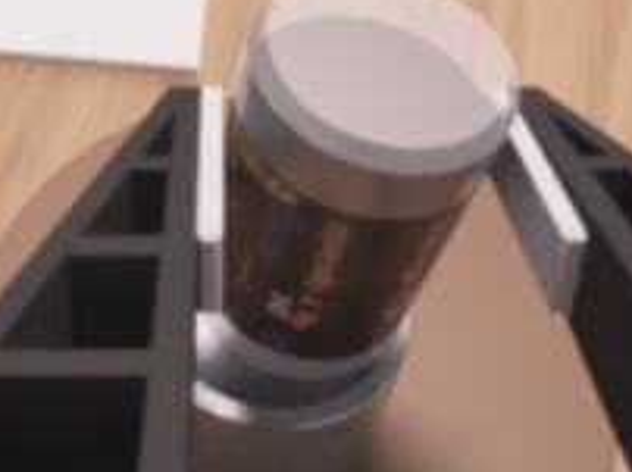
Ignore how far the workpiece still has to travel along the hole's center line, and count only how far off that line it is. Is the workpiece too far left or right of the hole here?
right

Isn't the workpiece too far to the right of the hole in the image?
Yes

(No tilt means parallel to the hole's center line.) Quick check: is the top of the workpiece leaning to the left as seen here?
No.

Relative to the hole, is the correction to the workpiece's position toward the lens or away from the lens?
Toward the lens

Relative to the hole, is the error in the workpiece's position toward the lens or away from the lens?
Away from the lens

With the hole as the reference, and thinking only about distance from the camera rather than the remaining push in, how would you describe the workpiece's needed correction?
Closer to the camera
